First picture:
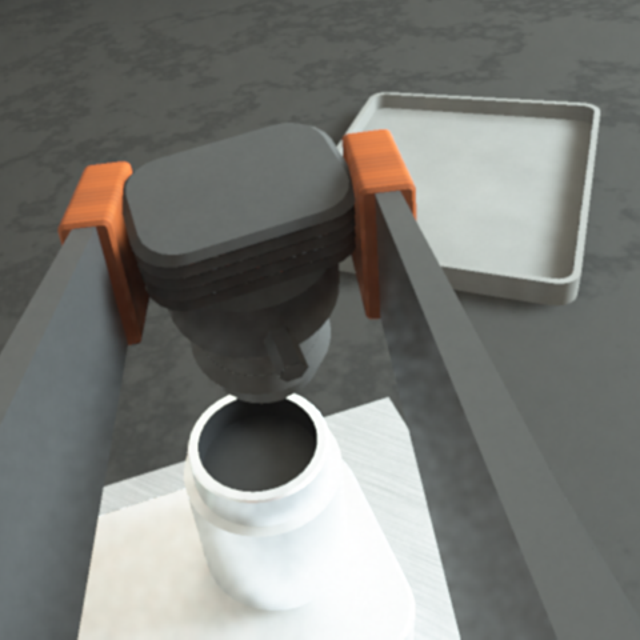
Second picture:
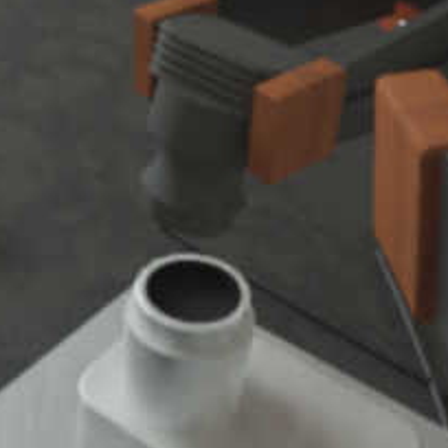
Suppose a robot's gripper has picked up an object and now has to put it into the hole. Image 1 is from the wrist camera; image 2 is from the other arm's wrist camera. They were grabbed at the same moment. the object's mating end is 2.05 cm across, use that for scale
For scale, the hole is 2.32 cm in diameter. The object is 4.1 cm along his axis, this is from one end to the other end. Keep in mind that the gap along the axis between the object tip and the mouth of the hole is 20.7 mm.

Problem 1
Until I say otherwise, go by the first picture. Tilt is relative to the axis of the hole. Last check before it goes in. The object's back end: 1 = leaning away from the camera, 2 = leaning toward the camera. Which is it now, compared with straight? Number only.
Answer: 2

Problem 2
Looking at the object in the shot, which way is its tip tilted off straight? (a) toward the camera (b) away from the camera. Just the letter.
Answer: b

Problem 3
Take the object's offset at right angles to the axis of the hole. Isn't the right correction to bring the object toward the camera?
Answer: Yes

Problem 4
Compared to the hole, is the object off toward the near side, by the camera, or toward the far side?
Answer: Toward the far side, 1.3 mm.

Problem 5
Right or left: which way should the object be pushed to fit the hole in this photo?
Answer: It should be pushed to the left.

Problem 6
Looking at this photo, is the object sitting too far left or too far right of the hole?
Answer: It's sitting too far right.
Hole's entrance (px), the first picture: (257, 439)
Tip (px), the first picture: (263, 353)
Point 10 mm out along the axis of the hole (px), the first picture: (250, 403)
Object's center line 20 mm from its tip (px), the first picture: (251, 282)
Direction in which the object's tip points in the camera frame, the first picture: [0.12, 0.67, 0.74]
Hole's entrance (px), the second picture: (193, 290)
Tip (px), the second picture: (186, 214)
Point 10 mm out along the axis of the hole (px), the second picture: (197, 257)
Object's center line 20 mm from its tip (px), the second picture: (210, 133)
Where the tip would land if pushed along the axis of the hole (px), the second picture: (178, 284)
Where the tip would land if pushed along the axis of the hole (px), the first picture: (275, 431)
